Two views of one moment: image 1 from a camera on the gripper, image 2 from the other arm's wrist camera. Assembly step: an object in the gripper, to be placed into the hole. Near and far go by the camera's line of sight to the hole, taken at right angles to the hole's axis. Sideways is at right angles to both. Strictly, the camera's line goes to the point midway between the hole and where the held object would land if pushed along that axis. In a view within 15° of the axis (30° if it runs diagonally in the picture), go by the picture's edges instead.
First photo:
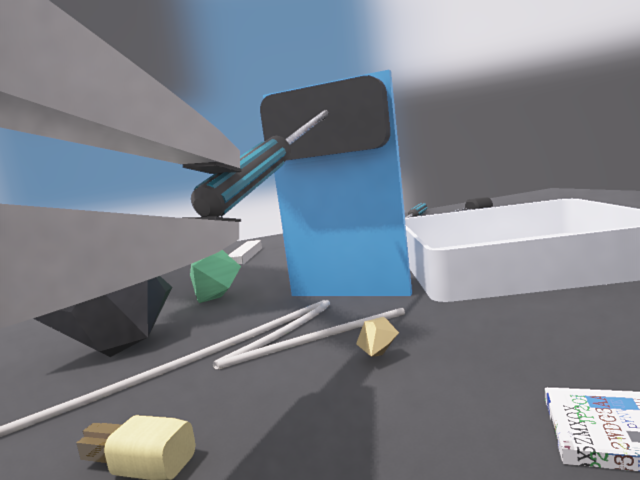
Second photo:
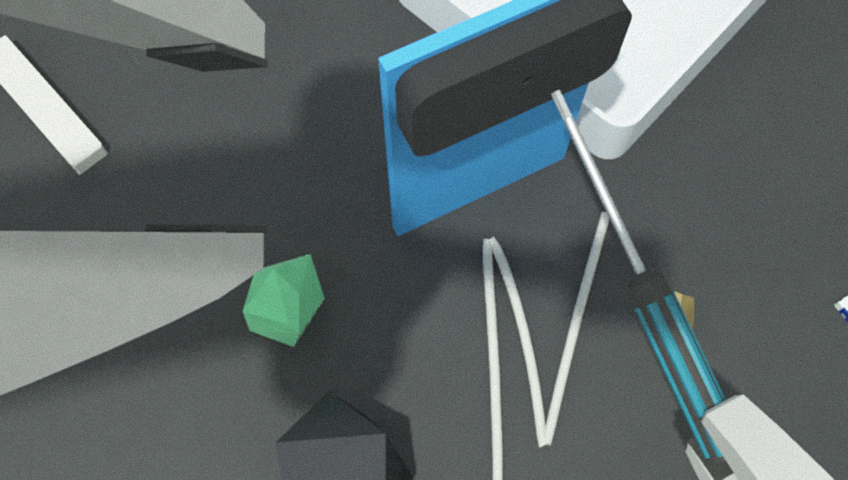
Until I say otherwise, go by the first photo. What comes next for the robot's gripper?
Tilt the object's tail end 16 deg toward the top of the picture and 4 deg away from the viewer, pivoting on its leading end. Turn it 3 deg anticlockwise, as seen from its tail end. Move the object 2.7 mm toward the bottom of the picture and 5.4 mm away from the viewer. Then guide it straight in.
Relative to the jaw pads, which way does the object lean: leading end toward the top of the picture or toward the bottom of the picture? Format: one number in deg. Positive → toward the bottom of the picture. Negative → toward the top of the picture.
-29
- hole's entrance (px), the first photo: (322, 116)
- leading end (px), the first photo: (326, 112)
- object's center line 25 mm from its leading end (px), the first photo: (311, 123)
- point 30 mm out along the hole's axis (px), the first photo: (302, 114)
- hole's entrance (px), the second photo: (527, 80)
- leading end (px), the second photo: (555, 91)
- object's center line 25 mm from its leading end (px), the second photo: (587, 159)
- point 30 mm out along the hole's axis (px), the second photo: (571, 152)
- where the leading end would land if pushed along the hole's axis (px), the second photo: (542, 71)
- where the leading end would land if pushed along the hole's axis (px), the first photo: (331, 113)
